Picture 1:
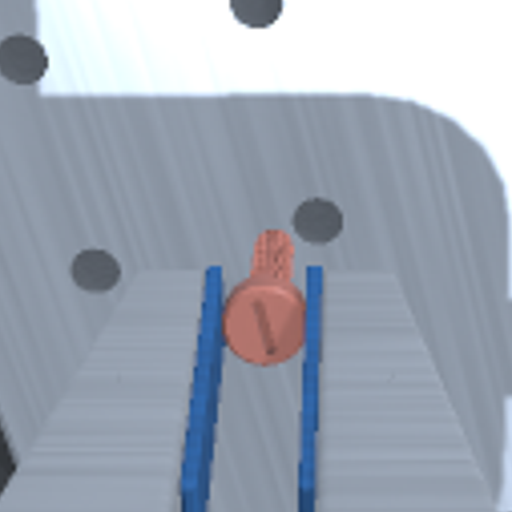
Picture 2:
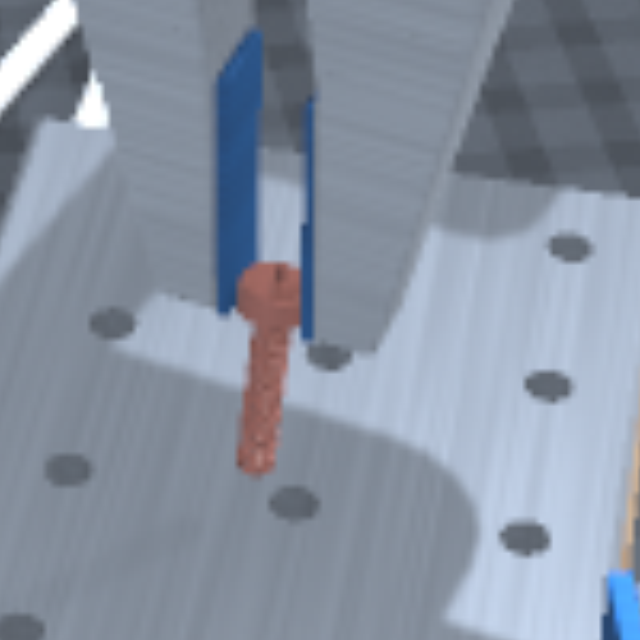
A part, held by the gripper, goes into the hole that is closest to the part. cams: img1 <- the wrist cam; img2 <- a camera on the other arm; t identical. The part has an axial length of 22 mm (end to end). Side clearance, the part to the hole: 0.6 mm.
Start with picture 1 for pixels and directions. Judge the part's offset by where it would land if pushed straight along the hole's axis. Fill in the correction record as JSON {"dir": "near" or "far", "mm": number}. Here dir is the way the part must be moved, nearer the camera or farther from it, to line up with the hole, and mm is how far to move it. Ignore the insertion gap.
{"dir": "near", "mm": 1.1}

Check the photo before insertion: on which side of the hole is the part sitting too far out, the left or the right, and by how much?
The left, 4.2 mm

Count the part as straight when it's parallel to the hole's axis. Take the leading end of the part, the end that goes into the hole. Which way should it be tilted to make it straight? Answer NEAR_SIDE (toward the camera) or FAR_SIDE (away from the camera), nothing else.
NEAR_SIDE
